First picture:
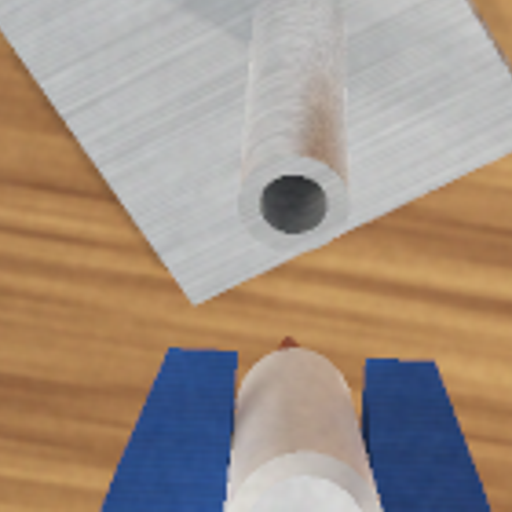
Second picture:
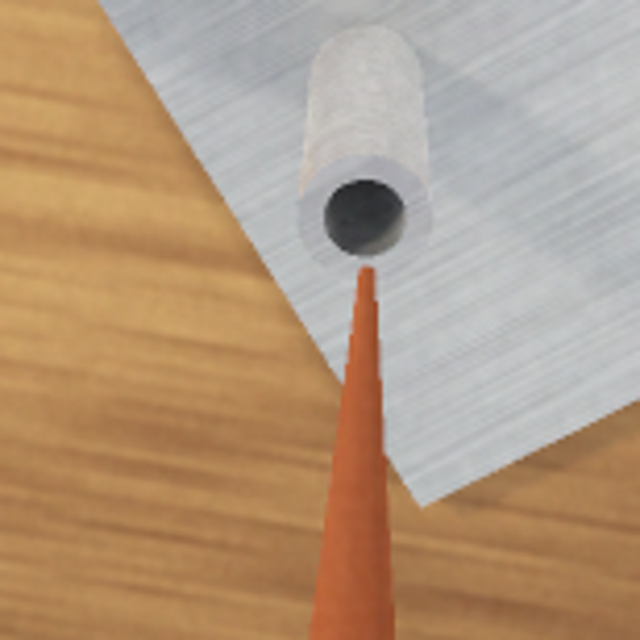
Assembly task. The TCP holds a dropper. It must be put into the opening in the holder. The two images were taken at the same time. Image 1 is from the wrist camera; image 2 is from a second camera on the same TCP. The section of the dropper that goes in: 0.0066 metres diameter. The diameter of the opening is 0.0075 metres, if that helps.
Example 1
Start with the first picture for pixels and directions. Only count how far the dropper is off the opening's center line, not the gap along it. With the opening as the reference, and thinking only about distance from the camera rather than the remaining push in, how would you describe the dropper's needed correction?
Closer to the camera
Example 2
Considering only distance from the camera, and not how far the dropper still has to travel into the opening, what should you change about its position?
Move it closer to the camera
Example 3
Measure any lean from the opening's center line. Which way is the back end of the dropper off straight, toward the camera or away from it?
Toward the camera, by 32°.
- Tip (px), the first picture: [288, 343]
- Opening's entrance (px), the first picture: [293, 204]
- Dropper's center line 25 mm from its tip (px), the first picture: [292, 390]
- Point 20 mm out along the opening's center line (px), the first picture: [289, 334]
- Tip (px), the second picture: [367, 270]
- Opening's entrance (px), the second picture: [365, 218]
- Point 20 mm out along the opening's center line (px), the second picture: [364, 322]
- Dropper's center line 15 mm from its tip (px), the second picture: [360, 445]
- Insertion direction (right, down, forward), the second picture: [0.01, -0.27, 0.96]
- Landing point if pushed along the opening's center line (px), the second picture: [367, 184]
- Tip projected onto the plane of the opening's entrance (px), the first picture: [291, 230]
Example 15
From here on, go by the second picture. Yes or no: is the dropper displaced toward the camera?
Yes
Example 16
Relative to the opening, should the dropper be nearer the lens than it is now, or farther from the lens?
Farther
